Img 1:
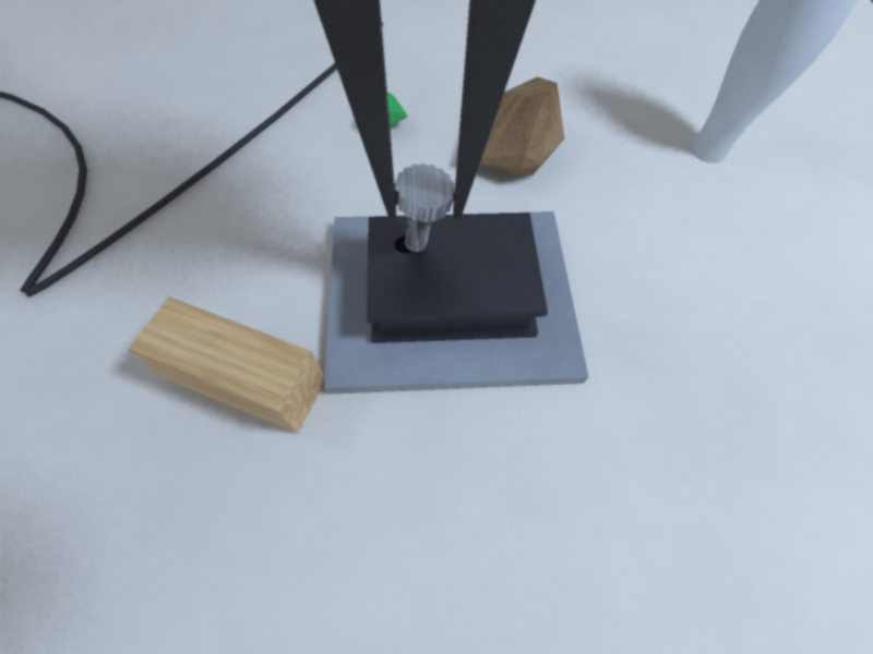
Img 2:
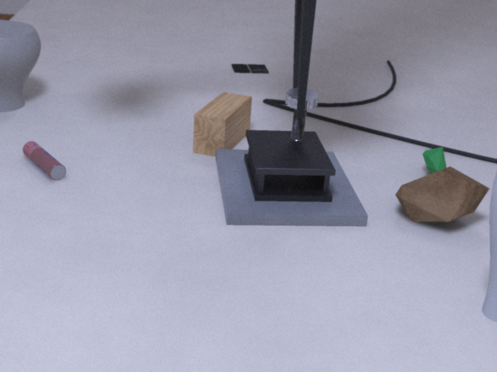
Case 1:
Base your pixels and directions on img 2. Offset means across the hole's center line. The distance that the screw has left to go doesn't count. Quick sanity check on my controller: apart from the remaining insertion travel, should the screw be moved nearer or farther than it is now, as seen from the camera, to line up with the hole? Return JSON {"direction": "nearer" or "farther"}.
{"direction": "farther"}
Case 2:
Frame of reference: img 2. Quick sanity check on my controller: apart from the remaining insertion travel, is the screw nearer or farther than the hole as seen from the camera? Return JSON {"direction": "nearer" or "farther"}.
{"direction": "nearer"}
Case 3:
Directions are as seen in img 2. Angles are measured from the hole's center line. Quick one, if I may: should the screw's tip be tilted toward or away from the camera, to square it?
Toward
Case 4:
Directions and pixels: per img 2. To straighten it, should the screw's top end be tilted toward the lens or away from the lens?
Away from the lens, 6.6 degrees.
